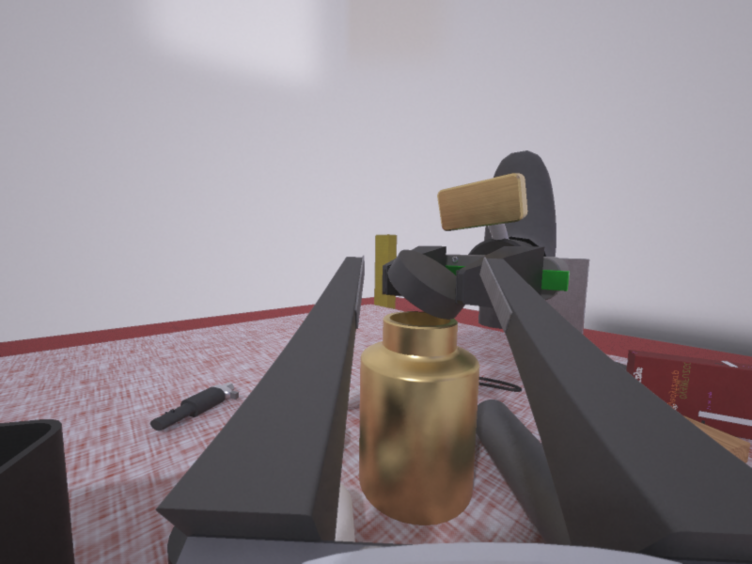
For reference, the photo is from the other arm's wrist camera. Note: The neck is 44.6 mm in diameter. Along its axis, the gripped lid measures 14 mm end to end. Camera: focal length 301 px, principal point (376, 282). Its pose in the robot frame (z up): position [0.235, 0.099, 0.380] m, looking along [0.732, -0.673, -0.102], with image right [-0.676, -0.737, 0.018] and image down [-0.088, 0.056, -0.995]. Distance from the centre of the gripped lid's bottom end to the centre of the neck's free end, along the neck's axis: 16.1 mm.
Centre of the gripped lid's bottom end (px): (422, 291)
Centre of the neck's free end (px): (419, 318)
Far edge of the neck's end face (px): (420, 311)
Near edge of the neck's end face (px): (419, 326)
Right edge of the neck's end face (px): (456, 320)
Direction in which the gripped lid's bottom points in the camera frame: [-0.48, 0.77, 0.42]
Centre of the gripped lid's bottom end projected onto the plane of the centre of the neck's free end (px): (421, 317)
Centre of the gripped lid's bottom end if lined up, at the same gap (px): (420, 291)
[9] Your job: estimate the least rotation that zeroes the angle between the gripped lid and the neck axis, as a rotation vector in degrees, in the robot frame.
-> [-7, 34, 0]
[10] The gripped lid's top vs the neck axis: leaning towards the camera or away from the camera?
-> Towards
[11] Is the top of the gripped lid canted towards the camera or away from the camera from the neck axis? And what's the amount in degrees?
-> Towards, 18 deg
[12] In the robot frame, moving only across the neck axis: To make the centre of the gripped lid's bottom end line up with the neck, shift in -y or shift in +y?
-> +y
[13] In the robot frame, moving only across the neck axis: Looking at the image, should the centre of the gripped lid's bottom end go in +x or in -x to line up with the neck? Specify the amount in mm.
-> -x, 1 mm
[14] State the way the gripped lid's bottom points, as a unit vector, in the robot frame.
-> [0.56, 0.11, -0.82]
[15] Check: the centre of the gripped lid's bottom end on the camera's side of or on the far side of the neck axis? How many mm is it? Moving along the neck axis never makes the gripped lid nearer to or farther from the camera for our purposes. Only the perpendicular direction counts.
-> Hard to tell from this view: probably between 1 mm to the far side and 13 mm to the far side. I'd look again from closer, or from another side.
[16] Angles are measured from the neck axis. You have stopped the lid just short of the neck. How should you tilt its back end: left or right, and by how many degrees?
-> Left, 31°
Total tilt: 35 deg
